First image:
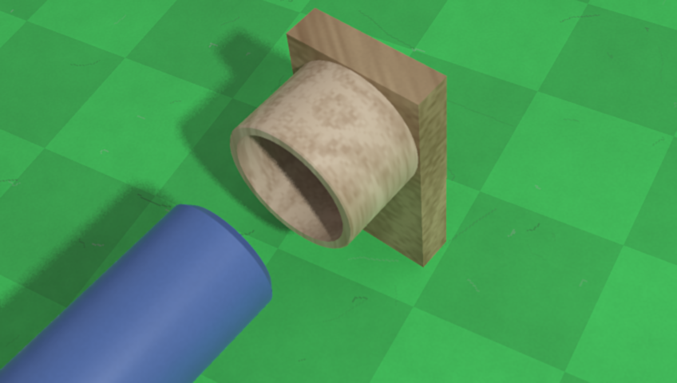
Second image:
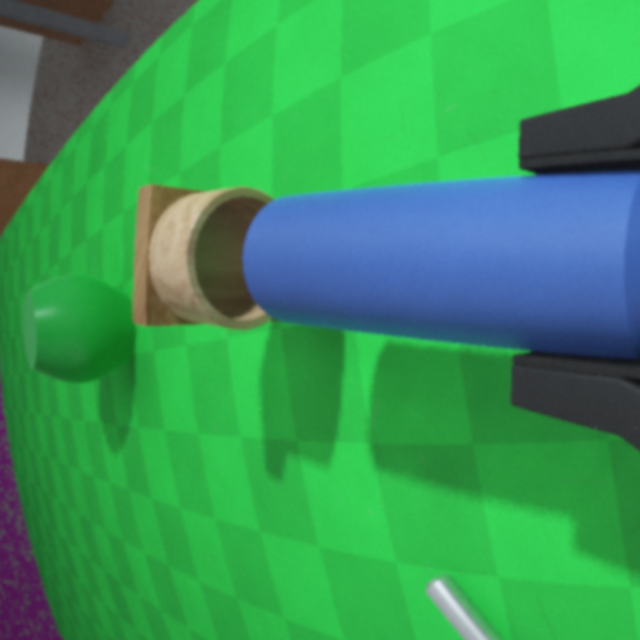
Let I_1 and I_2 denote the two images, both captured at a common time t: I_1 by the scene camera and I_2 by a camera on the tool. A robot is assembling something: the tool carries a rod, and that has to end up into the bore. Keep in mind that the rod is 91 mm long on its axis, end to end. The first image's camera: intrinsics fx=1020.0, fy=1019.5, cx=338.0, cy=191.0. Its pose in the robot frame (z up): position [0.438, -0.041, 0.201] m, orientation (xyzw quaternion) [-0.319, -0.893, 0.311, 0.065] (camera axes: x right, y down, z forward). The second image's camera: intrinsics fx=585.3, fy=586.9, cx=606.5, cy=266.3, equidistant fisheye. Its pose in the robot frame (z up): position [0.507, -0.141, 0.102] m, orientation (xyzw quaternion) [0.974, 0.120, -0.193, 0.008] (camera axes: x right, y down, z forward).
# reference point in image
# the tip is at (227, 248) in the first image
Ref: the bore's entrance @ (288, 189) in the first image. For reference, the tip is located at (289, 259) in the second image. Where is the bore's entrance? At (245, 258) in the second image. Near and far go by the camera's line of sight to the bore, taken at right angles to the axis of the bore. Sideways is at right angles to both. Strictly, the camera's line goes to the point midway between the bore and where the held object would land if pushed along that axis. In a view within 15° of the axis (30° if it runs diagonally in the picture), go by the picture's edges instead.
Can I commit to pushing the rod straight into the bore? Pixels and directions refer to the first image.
Yes. It's lined up and straight, so slide it straight in.
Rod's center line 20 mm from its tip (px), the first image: (164, 312)
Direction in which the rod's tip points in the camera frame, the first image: [0.63, -0.65, 0.42]
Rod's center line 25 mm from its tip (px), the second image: (359, 260)
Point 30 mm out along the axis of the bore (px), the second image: (314, 259)
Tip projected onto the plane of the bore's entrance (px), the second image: (244, 258)
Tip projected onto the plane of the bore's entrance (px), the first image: (288, 188)
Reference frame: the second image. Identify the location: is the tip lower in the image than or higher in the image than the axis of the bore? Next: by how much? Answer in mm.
0.0 mm
